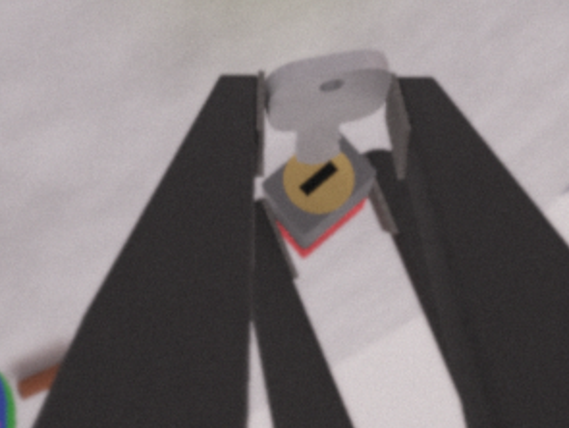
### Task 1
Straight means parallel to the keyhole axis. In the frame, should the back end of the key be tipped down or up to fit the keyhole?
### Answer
down
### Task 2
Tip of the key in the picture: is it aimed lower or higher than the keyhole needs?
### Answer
lower
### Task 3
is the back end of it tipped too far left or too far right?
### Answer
right
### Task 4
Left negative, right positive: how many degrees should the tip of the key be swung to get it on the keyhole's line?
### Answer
2°
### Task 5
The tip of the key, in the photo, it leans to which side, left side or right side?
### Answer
left
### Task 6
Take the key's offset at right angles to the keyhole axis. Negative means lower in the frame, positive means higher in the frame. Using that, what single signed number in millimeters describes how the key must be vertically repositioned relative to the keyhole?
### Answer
-1.1 mm
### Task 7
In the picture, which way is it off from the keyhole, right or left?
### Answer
left
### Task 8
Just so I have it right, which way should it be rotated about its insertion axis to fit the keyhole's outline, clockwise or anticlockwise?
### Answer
Anticlockwise
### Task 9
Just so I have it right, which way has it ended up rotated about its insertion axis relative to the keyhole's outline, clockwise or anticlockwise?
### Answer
Clockwise
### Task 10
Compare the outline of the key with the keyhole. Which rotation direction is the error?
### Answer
Clockwise
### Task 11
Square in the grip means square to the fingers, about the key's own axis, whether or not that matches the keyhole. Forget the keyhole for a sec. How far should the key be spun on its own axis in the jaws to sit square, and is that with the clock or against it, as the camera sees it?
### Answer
12 degrees with the clock
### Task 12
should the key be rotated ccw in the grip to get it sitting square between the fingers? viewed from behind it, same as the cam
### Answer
no
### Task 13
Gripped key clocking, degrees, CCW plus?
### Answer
+12°
